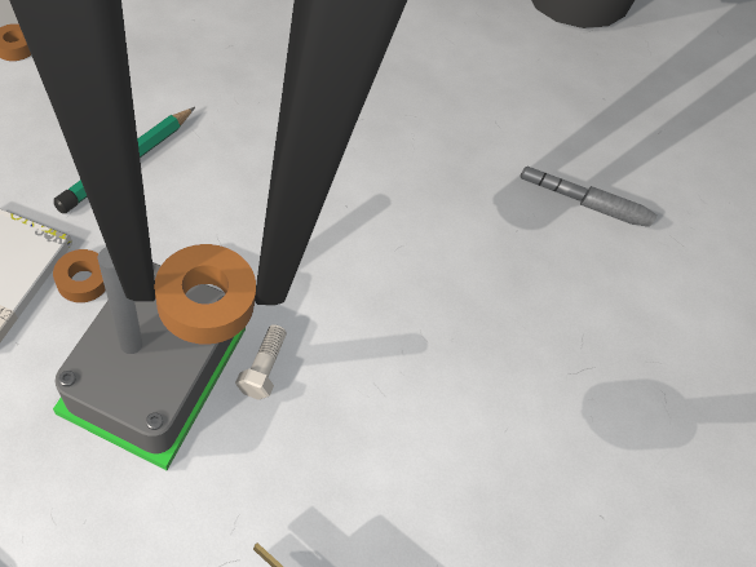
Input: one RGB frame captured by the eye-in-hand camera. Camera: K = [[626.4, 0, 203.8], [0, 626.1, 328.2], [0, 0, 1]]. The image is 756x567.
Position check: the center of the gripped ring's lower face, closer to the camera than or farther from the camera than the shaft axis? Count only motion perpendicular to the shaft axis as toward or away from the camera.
Closer
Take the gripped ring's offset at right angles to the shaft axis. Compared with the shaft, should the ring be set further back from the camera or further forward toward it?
Further back
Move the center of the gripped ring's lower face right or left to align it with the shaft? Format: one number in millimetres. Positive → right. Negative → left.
-23
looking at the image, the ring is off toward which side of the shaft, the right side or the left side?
the right side
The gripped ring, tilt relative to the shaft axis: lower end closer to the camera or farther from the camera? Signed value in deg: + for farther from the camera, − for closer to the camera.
0
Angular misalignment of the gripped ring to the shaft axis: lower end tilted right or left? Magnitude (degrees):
0°
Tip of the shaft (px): (111, 256)
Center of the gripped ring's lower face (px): (205, 302)
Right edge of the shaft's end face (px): (125, 255)
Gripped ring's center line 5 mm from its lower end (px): (205, 290)
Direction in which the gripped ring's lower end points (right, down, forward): [0.01, 0.51, 0.86]
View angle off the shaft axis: 38°
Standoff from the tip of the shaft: 22 mm
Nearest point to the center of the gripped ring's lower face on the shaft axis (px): (100, 206)
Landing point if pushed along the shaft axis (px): (206, 346)
